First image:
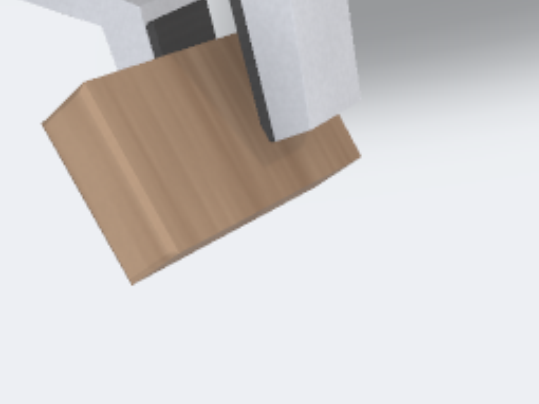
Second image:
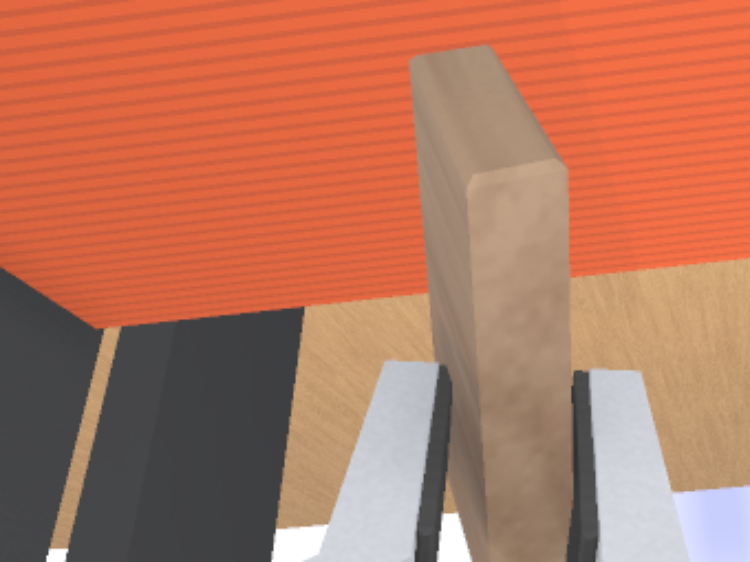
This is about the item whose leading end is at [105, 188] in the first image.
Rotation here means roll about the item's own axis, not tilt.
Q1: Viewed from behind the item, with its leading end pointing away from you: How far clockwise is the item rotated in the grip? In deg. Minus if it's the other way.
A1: 17

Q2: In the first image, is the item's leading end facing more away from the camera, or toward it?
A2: Toward

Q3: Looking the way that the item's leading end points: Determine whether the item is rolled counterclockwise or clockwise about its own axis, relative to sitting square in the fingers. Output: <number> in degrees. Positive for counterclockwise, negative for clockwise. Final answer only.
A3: -17

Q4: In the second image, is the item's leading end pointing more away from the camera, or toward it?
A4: Toward

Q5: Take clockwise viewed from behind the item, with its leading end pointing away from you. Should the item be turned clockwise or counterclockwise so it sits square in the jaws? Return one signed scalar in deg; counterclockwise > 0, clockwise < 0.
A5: 17

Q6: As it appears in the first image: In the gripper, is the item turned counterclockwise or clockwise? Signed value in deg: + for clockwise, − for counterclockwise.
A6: -17
